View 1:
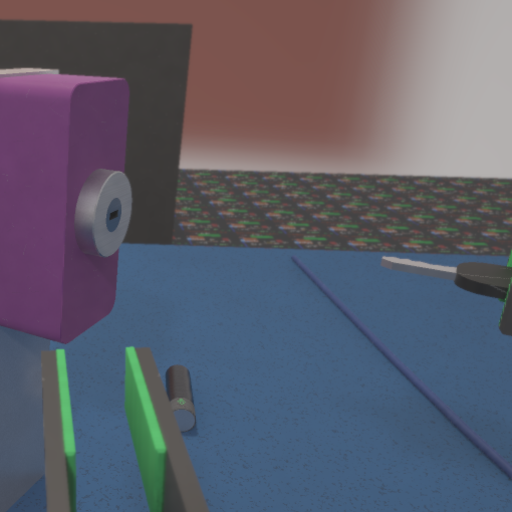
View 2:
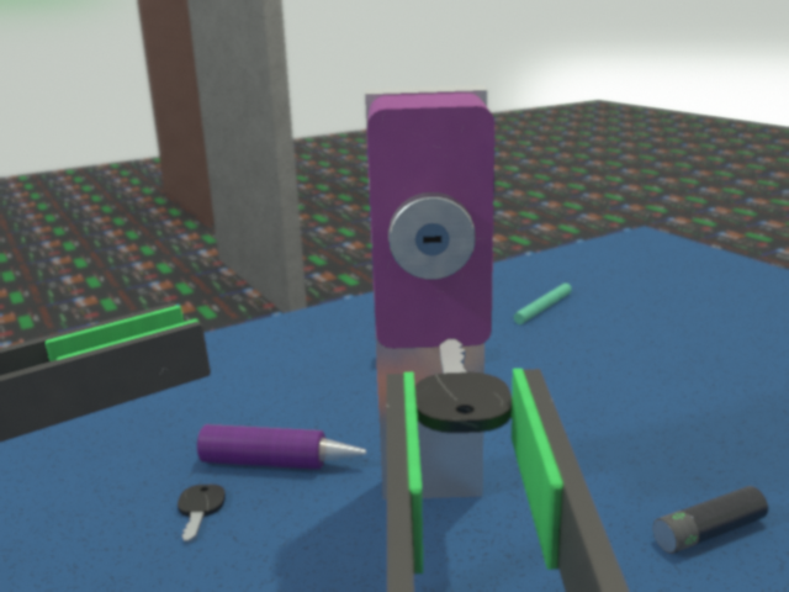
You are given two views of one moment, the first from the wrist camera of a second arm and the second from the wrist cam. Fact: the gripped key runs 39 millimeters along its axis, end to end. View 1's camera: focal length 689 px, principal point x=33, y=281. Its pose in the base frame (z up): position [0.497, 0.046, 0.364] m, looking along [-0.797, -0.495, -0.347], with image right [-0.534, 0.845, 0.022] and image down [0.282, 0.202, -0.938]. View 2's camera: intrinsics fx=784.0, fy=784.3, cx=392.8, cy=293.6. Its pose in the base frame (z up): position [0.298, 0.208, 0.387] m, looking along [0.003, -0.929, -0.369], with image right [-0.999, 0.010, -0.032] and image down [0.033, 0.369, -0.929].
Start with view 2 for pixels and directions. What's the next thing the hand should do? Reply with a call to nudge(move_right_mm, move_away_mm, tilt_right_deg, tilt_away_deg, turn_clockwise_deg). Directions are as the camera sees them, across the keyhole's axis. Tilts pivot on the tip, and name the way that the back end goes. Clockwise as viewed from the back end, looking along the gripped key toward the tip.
nudge(0.0, 0.0, 0, 0, 0)
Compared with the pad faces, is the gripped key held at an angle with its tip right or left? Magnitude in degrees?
0°
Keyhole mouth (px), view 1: x=113, y=214
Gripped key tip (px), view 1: x=381, y=261
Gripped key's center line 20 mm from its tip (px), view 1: x=462, y=274
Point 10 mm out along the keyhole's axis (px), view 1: x=140, y=219
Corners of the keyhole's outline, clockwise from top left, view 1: x=109, y=213, x=118, y=209, x=117, y=216, x=109, y=220
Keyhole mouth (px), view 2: x=432, y=239
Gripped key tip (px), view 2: x=451, y=343
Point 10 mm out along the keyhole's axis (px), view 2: x=434, y=248
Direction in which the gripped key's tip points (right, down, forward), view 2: [-0.01, -0.37, 0.93]
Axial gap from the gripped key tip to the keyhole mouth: 0.085 m
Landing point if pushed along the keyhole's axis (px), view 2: x=432, y=239
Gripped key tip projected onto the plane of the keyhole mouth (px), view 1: x=113, y=215
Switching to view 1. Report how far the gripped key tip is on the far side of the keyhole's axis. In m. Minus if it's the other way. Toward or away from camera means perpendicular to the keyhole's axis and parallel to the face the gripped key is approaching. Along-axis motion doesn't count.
0.000
